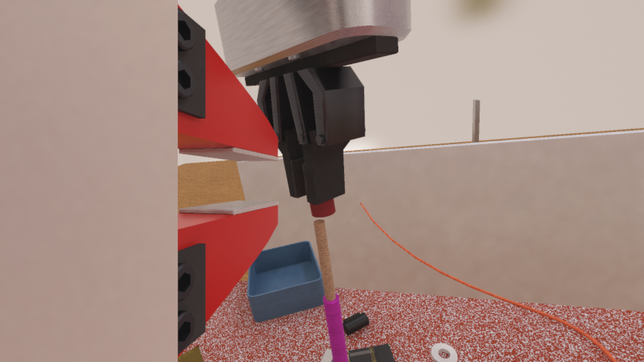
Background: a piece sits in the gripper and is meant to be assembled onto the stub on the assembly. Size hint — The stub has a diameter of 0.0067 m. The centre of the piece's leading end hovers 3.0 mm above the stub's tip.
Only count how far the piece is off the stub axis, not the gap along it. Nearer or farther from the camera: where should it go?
nearer
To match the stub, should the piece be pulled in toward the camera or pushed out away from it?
Pulled in
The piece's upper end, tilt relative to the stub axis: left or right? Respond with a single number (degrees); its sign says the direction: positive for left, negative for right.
2
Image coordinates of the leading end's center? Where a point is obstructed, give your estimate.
(323, 213)
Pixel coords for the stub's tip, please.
(318, 221)
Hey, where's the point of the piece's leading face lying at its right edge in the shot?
(335, 211)
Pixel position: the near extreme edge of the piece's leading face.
(324, 217)
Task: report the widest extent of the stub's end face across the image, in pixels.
11 px
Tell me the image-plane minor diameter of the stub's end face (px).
5 px
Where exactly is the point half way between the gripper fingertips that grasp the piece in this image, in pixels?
(317, 194)
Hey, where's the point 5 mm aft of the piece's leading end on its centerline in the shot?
(322, 205)
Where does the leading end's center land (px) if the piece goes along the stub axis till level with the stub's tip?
(324, 217)
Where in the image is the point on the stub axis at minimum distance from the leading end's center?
(318, 217)
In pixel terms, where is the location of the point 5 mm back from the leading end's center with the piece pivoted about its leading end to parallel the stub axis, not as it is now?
(322, 205)
